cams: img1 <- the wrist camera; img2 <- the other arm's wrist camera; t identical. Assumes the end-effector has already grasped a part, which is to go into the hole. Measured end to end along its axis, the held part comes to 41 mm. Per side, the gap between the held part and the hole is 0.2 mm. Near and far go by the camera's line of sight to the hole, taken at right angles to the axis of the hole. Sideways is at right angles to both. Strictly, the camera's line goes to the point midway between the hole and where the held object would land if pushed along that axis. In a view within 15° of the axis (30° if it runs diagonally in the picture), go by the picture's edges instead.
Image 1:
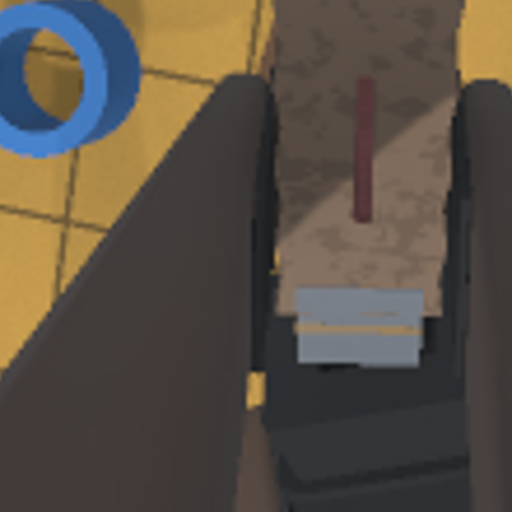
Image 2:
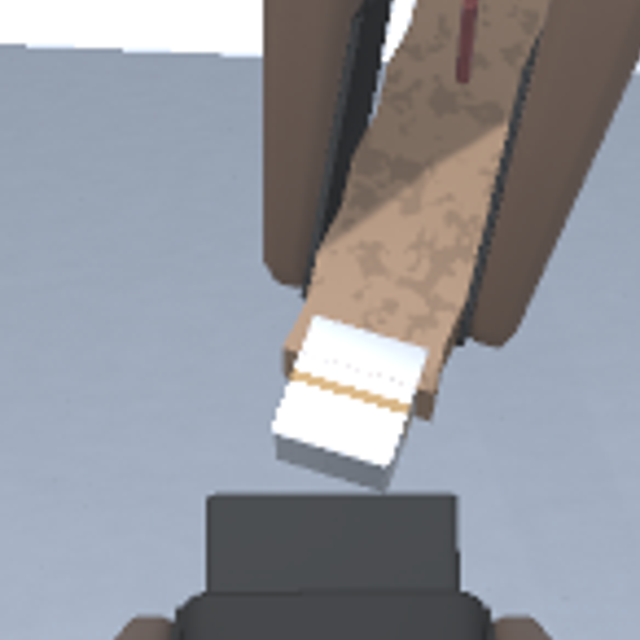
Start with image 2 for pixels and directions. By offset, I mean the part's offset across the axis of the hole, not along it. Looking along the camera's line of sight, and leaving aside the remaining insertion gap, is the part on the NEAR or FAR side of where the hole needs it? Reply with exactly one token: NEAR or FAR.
NEAR

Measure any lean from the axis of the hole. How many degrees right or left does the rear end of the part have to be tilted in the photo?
19° left.

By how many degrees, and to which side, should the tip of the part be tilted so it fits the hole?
19° to the right

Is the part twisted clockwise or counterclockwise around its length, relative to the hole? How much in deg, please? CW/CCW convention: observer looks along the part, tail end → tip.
Clockwise, 1 deg
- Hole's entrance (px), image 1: (376, 330)
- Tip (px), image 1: (358, 334)
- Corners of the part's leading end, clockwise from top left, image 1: (302, 303), (416, 306), (415, 365), (300, 362)
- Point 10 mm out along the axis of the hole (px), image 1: (330, 252)
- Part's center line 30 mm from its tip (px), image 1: (366, 53)
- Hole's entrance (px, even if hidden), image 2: (330, 527)
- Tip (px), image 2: (329, 463)
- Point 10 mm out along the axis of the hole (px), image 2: (328, 394)
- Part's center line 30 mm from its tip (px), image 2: (459, 98)
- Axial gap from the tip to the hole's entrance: 3.8 mm
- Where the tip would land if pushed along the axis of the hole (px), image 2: (330, 514)
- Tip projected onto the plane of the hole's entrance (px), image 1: (375, 362)

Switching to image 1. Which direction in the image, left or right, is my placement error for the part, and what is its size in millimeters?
Left, 1.2 mm

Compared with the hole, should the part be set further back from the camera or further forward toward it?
Further back

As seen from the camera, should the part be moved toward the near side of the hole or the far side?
far
